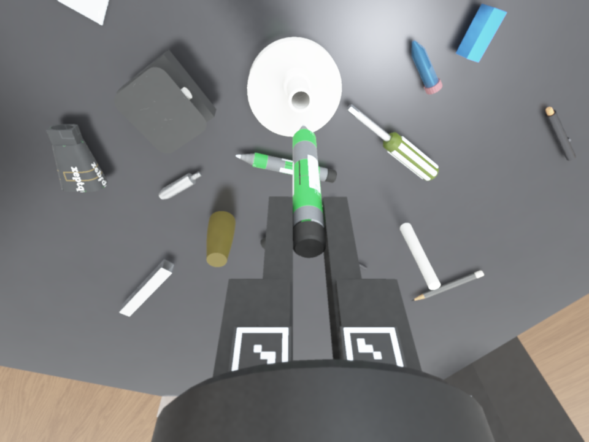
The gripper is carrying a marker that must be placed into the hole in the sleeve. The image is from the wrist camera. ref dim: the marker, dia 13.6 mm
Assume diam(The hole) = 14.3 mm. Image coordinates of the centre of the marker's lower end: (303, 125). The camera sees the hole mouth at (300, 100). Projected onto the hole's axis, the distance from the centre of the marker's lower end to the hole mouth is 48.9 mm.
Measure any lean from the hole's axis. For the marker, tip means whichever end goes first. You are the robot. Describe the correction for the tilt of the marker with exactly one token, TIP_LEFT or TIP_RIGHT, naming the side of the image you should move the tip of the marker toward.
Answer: TIP_LEFT
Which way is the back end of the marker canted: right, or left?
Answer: It's canted left.
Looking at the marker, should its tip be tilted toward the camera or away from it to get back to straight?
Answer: away
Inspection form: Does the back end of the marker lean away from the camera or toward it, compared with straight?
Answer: The back end leans 3° away from the camera.
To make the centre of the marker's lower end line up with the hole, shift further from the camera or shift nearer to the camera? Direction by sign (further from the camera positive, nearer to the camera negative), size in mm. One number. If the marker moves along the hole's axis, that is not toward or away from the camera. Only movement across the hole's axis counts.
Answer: 2.9
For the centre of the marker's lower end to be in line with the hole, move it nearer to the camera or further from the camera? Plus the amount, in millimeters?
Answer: further, 2.9 mm
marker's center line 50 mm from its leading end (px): (305, 171)
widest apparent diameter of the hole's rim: 20 px
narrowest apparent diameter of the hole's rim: 19 px
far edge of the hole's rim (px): (302, 109)
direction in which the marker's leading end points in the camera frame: [0.00, -0.68, 0.73]
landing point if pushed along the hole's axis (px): (297, 97)
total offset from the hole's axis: 3.5 mm
